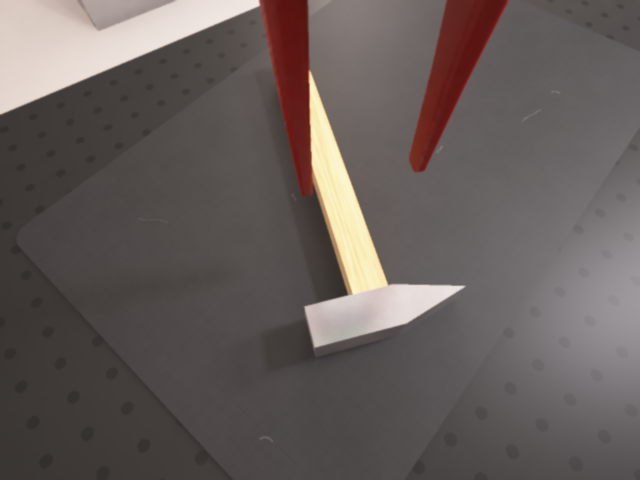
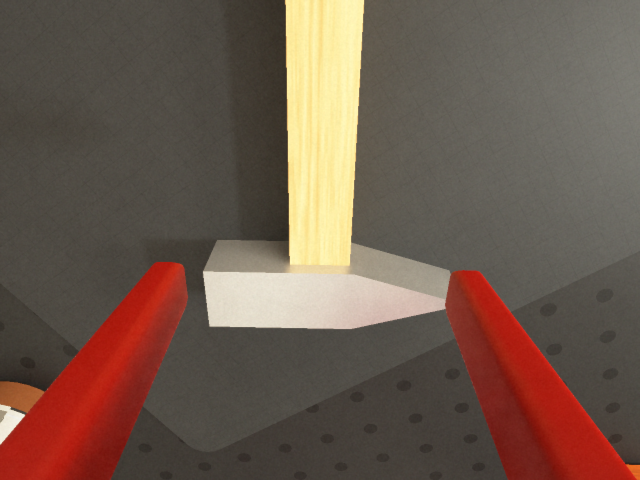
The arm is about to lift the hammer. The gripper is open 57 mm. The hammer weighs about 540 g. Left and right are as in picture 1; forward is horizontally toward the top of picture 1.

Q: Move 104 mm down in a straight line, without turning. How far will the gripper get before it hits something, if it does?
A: About 98 mm
